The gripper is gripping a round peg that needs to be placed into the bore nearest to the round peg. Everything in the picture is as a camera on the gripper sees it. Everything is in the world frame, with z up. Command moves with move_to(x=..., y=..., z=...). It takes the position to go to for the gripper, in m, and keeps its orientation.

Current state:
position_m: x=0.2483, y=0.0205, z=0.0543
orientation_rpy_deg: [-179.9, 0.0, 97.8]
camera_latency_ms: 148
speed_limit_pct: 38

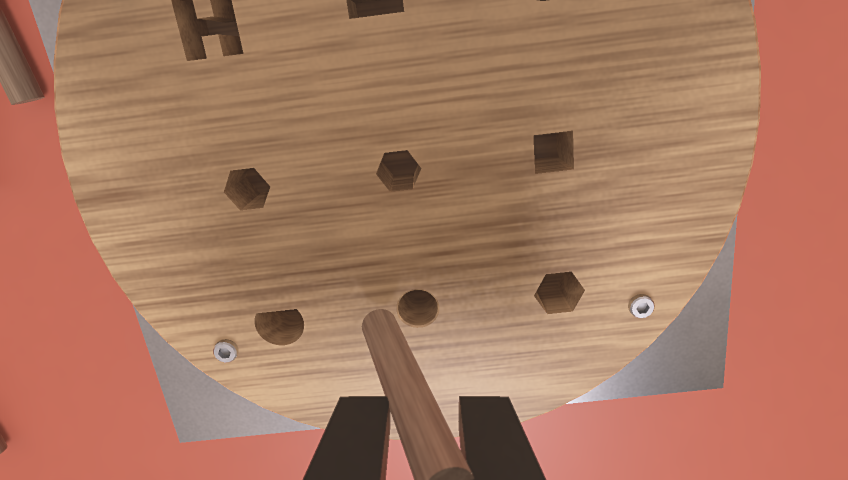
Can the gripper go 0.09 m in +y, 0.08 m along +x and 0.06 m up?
move_to(x=0.3283, y=0.1105, z=0.1143)
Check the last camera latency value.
148 ms
